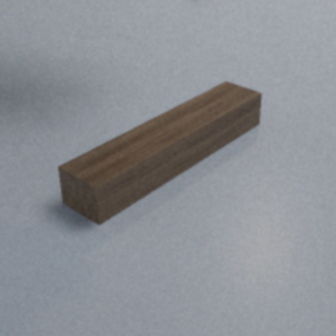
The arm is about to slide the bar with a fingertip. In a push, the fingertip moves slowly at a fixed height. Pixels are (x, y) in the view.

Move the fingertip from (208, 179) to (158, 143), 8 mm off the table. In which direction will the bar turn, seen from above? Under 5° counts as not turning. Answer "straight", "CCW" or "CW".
CW
